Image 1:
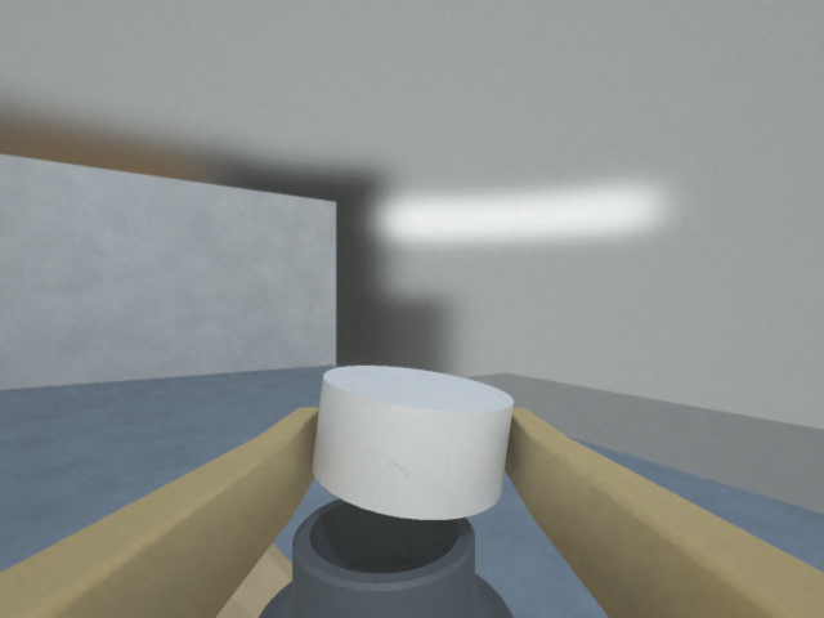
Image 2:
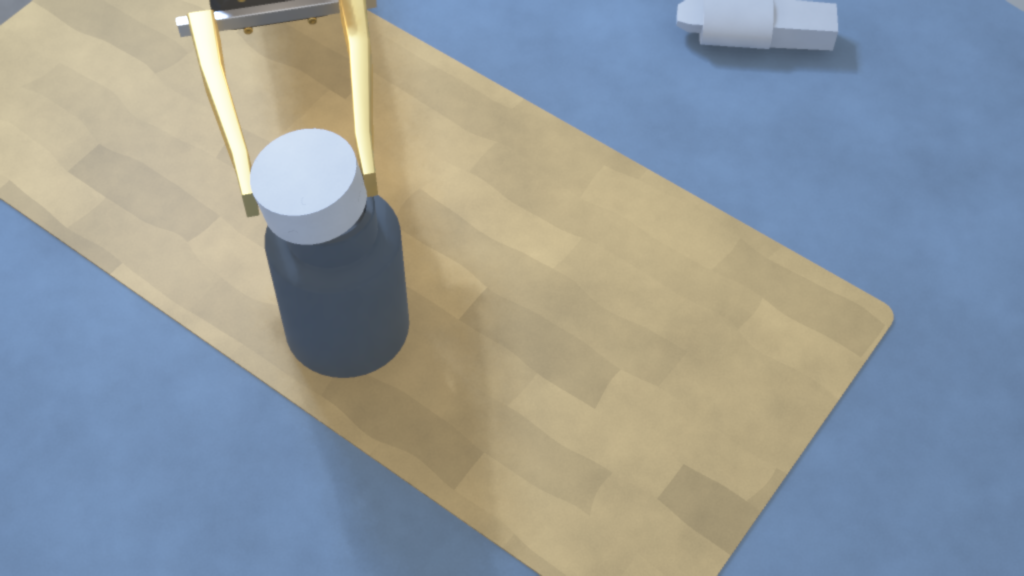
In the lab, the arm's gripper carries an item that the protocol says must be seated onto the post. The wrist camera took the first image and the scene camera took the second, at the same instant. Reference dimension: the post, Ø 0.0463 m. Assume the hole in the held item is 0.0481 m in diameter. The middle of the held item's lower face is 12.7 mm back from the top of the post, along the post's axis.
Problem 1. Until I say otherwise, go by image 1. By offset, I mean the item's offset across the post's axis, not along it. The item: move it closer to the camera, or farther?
Closer
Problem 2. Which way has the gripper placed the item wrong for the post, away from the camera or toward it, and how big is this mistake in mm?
Away from the camera, 5.0 mm.
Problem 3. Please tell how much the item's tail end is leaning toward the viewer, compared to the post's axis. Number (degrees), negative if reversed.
1
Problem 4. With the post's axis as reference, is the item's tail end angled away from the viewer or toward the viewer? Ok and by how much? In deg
Toward, 1°
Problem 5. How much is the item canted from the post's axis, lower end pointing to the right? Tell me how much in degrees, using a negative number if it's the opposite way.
-8
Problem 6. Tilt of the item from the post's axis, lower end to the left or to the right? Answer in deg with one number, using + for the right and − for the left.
-8
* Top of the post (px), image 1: [385, 527]
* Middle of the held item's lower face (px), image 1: [406, 471]
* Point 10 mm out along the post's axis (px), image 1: [385, 489]
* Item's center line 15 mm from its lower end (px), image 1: [414, 416]
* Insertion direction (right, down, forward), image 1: [0.00, 1.00, 0.00]
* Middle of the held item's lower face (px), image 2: [315, 201]
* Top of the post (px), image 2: [327, 206]
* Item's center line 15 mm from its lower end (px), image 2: [307, 182]
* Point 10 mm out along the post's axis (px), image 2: [325, 194]
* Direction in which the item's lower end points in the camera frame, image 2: [0.12, 0.54, 0.84]
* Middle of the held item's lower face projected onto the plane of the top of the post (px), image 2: [317, 216]
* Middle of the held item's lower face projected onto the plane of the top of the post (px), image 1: [406, 517]
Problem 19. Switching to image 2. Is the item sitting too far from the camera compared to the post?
No
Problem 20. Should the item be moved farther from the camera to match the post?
Yes
